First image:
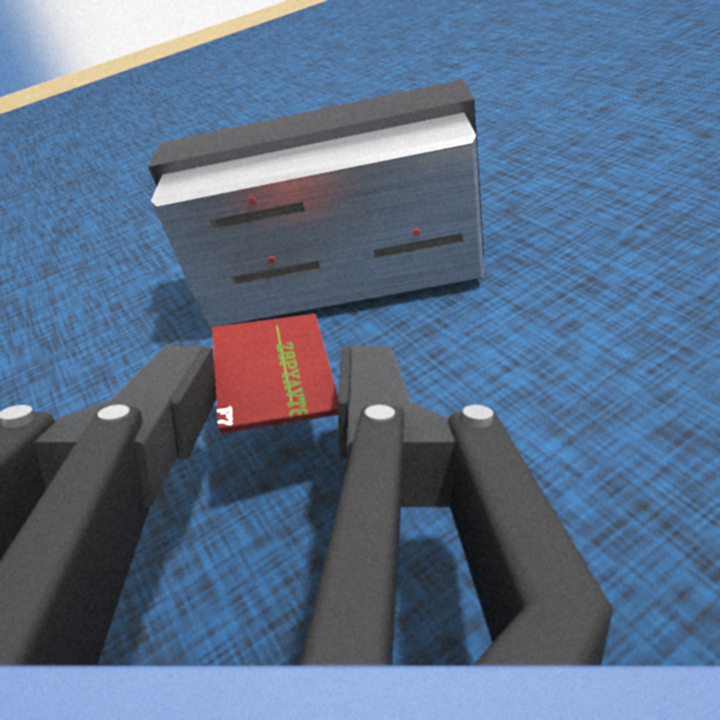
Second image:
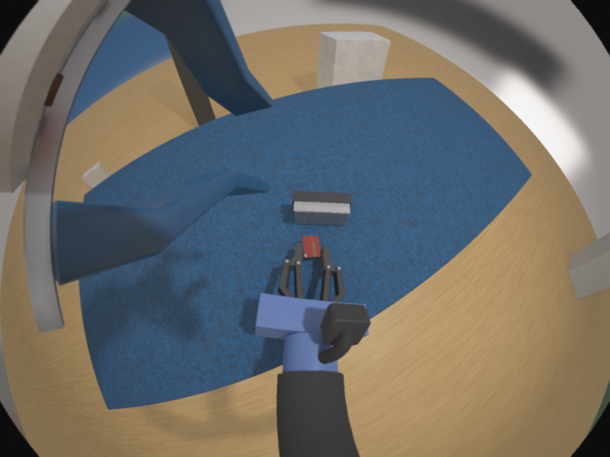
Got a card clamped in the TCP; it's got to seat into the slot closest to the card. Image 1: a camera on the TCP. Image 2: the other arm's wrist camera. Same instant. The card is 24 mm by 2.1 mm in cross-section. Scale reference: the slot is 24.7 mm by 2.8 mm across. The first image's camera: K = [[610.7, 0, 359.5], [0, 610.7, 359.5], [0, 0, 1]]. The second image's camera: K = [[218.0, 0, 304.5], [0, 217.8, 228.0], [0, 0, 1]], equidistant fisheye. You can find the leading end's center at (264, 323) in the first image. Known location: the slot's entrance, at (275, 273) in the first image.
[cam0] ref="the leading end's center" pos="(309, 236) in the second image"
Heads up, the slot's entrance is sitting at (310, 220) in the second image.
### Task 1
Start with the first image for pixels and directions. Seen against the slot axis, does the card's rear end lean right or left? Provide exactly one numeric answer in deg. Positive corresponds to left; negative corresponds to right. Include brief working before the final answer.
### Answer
Leading end at (264, 323)
30 mm back along its center line: (280, 414)
If it were straight, that would be at (254, 416)
The difference has a component of 24.9 px right
At about 5.11 px/mm, that's 24.9 / 5.11 = 4.9 mm
Its rear end leans asin(4.9 / 30) = 9° that way, so its leading end points left
Final answer: -9

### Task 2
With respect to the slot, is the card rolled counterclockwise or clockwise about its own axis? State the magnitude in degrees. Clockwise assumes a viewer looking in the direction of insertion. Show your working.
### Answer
Across its leading end, its midline runs from (212, 330) to (315, 316)
Matched to the slot, that would run from (215, 337) to (314, 309)
So it's rolled about 11° clockwise
Final answer: Clockwise, 11°

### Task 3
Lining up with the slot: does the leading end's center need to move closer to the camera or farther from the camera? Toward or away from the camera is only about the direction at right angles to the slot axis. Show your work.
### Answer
The first image: leading end at (264, 323), slot at (275, 273)
The second image: leading end at (309, 236), slot at (310, 220)
Let g be the gap along the axis, d the offset away from the first image's camera, and s the offset to the right in the first image
s ≈ -1.5 mm
In the first image it looks 12.0 mm out along the axis: 0.54 g + 0.84 d + 0.01 s = 12.0
In the second image it looks 23.8 mm out along the axis: 0.89 g + 0.42 d + 0.17 s = 23.8
Solving: g = 29.1 mm, d = -4.4 mm
Final answer: Farther
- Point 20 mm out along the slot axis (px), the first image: (271, 316)
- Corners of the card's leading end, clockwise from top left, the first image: (211, 326), (315, 313), (315, 320), (213, 333)
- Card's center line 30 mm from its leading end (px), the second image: (312, 255)
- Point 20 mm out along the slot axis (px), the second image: (309, 231)
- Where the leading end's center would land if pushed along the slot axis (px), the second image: (310, 218)
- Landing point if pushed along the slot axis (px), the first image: (271, 257)

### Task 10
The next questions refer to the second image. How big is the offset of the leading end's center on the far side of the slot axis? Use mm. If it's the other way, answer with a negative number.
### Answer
-4.9

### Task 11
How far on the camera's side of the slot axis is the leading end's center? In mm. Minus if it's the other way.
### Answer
4.9
